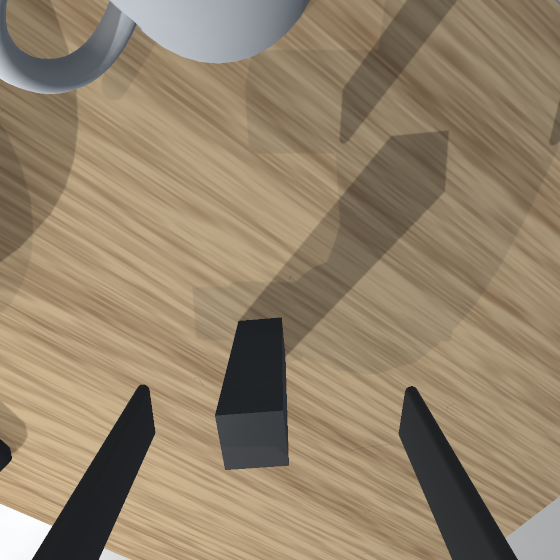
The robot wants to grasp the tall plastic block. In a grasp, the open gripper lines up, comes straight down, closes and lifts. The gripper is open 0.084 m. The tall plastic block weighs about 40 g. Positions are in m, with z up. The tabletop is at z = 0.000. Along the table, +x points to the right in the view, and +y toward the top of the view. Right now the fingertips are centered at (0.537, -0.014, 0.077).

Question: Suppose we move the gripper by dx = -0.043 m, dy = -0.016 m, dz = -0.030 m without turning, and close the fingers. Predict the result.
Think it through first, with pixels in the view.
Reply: Open fingertips: (80, 392) and (274, 393)
Their height above the table: 0.047 m
Way in: a finger hits the tall plastic block at (277, 464).
Answer: A finger hits the tall plastic block on the way in.

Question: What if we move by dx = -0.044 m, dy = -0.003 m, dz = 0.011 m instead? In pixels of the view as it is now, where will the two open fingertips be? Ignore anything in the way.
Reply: (0, 442) and (270, 444)

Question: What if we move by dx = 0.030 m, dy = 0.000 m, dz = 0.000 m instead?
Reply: (240, 410) and (488, 411)

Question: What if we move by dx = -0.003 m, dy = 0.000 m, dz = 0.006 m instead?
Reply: (138, 423) and (399, 425)
